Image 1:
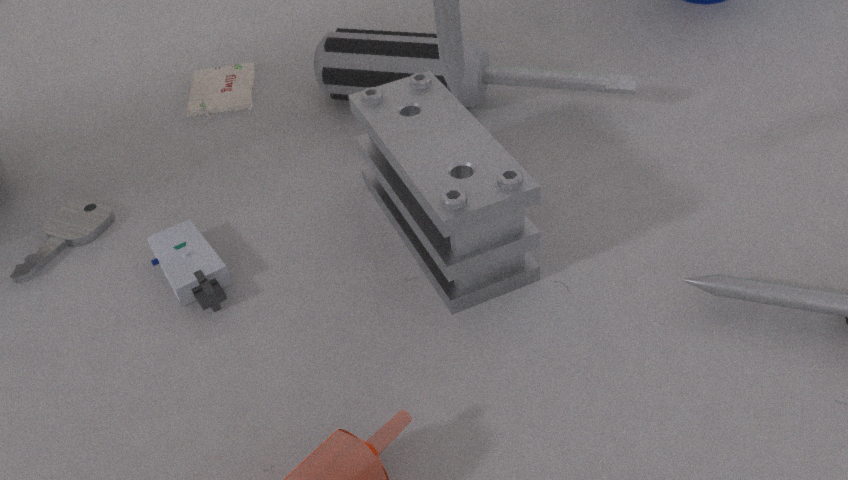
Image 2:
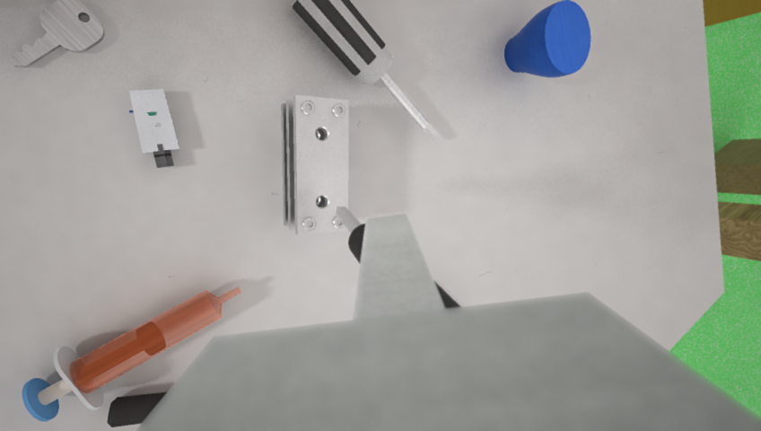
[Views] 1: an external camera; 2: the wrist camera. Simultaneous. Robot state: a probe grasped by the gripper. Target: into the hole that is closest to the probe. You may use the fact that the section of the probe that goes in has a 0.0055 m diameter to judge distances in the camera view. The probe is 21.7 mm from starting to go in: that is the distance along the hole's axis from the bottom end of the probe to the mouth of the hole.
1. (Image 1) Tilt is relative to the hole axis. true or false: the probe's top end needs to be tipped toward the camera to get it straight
false
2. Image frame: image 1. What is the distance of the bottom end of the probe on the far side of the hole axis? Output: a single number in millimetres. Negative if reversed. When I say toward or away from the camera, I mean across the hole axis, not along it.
-0.1
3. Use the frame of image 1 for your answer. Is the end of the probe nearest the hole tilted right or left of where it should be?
right
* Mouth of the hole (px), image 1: (461,170)
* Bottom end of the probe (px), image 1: (456,96)
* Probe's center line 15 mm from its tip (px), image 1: (450,46)
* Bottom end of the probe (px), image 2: (337,207)
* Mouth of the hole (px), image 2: (322,202)
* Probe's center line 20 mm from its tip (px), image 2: (349,221)
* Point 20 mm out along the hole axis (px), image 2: (336,206)
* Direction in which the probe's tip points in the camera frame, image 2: [-0.34, -0.29, 0.89]
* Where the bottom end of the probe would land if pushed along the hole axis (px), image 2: (322,202)
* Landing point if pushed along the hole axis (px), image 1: (461,170)
